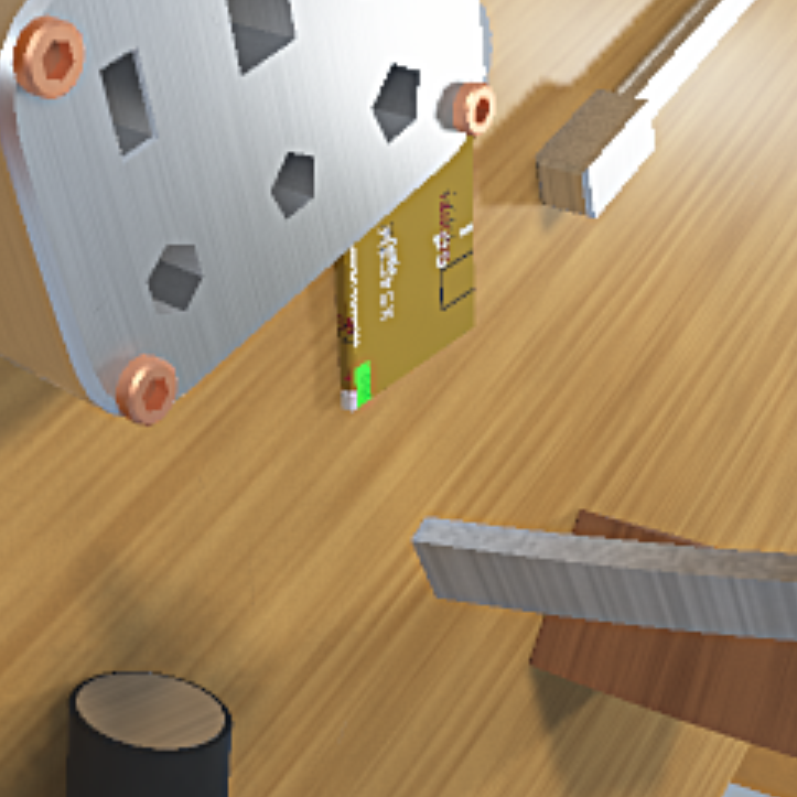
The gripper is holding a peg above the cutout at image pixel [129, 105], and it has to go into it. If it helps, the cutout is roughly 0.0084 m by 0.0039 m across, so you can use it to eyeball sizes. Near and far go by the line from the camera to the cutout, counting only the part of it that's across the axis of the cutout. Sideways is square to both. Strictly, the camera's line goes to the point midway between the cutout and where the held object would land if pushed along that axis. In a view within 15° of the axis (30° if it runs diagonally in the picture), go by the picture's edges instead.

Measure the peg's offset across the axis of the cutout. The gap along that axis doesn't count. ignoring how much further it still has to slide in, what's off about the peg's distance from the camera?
it's too far
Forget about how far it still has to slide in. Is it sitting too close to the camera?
No
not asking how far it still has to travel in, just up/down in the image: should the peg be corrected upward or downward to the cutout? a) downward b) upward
b
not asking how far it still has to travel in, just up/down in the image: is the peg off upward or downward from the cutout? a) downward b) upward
a
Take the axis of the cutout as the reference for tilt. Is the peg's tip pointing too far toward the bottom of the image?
Yes
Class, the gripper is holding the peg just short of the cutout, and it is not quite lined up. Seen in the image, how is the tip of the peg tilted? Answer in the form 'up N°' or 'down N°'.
down 12°
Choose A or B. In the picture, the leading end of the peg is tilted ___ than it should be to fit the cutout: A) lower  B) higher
A
